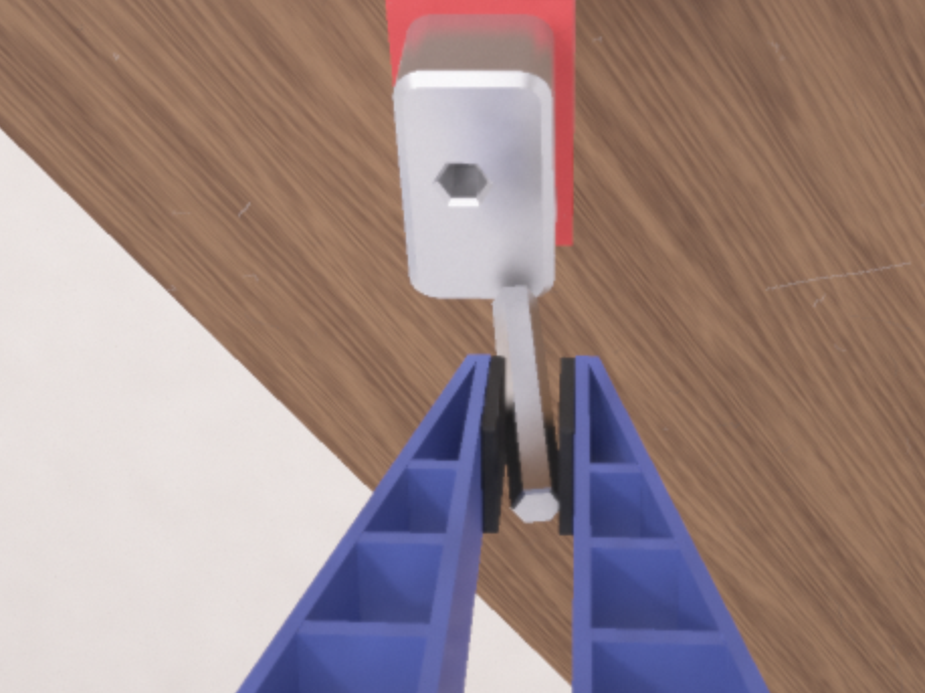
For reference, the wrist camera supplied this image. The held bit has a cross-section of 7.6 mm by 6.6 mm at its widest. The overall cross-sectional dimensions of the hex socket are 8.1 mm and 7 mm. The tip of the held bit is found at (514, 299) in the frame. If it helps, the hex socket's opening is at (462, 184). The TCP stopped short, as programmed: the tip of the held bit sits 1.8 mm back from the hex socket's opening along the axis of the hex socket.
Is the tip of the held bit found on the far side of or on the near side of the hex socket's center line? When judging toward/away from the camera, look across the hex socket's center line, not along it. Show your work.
Leading end at (514, 299), hex socket at (462, 184)
Gap along the axis ≈ 1.8 mm
Pushed straight in, it lands at (515, 291)
Its miss has a component of 101.4 px to the far side
Scale that way ≈ 4.67 px/mm
Offset = 101.4 / 4.67 = 21.7 mm
So: far side
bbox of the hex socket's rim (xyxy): [438, 167, 486, 202]
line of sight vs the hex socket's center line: 39 degrees
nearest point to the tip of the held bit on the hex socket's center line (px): (461, 192)
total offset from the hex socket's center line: 24.0 mm
